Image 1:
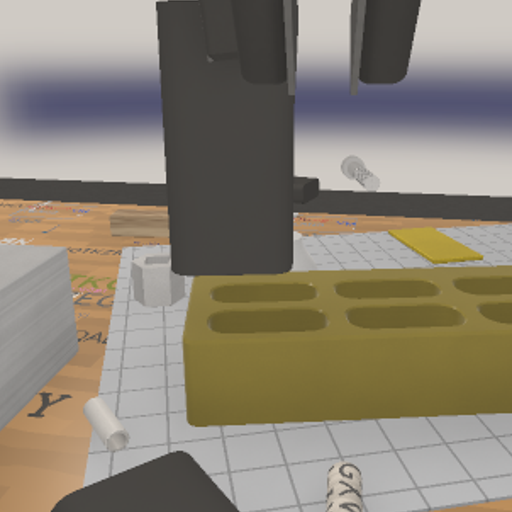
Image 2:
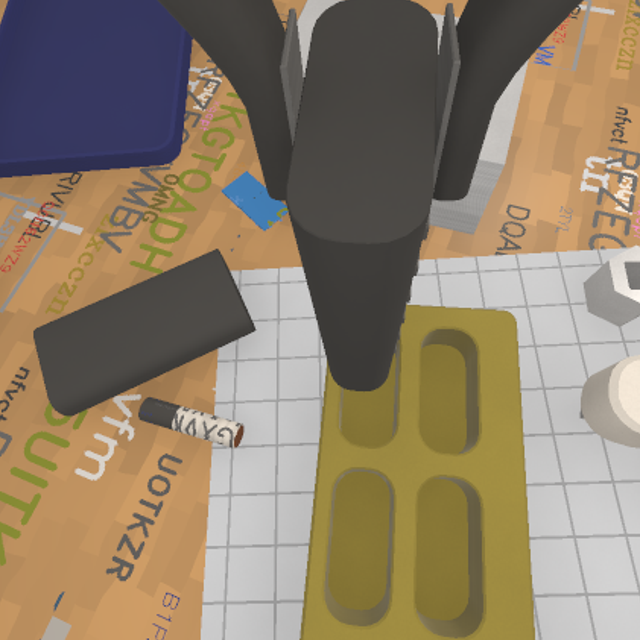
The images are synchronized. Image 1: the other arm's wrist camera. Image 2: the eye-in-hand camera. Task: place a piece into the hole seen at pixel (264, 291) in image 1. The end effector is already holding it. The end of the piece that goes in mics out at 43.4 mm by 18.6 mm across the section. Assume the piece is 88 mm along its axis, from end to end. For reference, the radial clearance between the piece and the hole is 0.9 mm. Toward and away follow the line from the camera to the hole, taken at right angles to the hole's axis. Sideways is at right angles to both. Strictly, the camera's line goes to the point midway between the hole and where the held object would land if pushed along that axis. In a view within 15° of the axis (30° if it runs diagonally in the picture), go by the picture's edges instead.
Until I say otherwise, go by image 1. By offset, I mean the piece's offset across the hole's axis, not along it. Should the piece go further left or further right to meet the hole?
right

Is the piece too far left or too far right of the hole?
left

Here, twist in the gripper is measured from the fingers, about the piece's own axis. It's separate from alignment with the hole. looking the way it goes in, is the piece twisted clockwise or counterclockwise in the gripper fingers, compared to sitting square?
clockwise

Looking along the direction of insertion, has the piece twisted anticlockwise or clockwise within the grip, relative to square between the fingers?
clockwise

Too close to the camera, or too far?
Too close.
